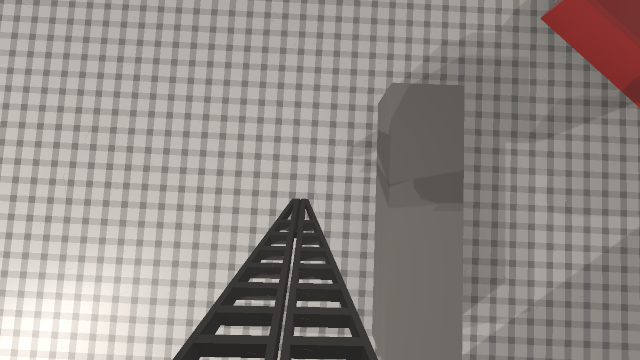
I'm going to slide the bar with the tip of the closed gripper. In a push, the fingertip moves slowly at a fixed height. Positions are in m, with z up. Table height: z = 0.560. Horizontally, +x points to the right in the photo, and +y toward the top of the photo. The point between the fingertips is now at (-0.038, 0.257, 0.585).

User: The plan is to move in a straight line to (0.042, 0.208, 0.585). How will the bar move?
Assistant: It slides, and turns counterclockwise by about 30° (seen from above).

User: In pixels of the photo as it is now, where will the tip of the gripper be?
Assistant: (451, 293)
